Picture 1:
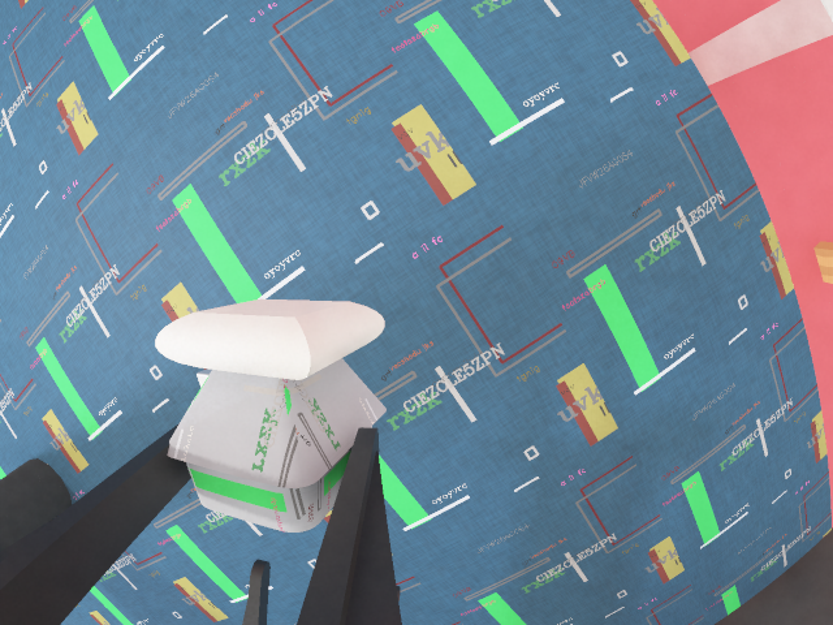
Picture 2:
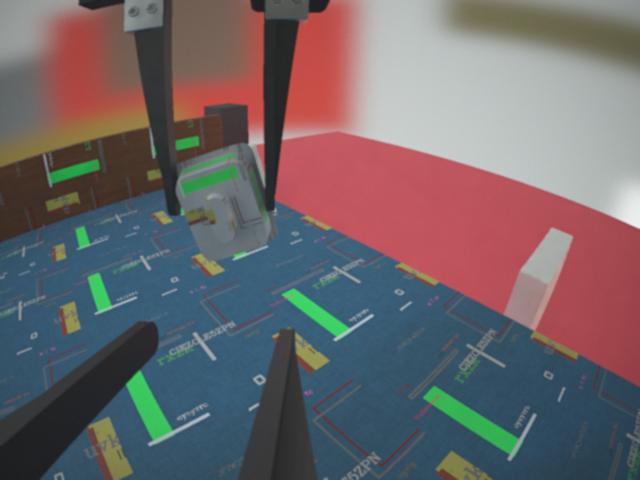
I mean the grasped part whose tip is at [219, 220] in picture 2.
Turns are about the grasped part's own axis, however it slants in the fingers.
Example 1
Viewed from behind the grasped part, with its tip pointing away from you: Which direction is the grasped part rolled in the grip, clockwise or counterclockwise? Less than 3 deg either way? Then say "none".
Clockwise
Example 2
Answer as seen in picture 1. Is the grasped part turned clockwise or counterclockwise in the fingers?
Clockwise
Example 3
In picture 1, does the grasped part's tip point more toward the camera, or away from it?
Away
